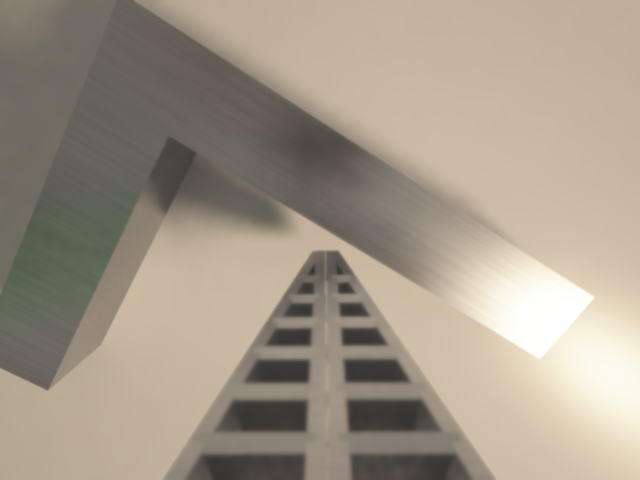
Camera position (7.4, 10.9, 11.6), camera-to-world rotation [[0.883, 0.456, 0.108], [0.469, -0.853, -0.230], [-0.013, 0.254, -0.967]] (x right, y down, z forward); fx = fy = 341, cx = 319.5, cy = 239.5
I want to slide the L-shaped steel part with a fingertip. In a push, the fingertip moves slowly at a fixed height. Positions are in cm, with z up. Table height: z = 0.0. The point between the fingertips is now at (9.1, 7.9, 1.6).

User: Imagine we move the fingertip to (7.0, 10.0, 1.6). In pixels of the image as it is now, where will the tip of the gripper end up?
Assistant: (298, 170)

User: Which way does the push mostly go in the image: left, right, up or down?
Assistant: up

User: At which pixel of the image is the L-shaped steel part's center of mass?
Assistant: (251, 212)

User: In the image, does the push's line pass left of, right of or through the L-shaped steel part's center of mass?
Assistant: Right of it

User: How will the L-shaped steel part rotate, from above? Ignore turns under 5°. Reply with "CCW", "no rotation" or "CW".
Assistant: CCW

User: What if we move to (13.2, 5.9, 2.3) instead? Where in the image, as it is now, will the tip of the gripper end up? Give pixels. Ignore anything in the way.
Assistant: (410, 383)
